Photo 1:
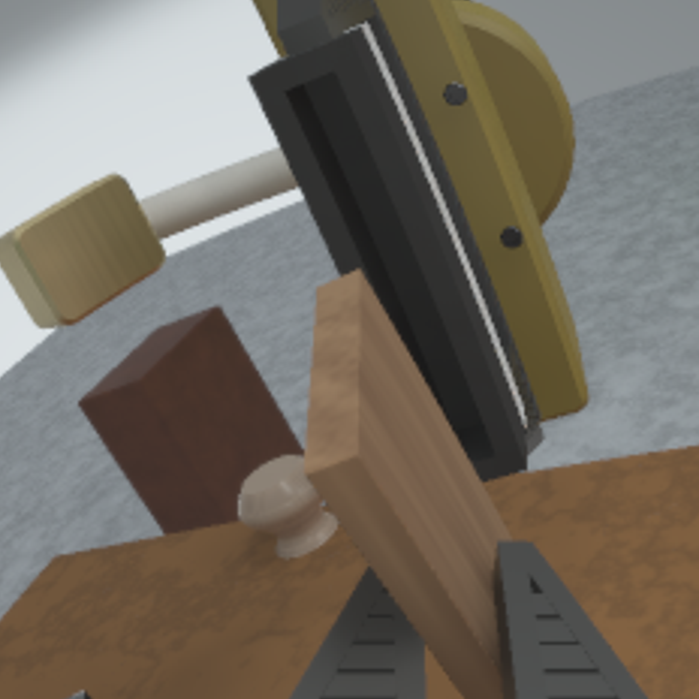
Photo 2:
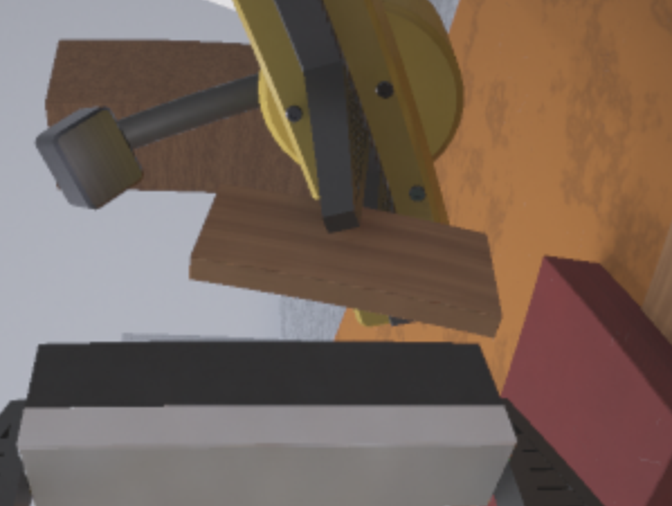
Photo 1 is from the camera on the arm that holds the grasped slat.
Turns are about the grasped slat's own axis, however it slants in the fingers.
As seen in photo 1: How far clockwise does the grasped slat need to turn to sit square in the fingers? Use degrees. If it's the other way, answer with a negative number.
27

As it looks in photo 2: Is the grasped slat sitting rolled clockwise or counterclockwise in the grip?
Clockwise
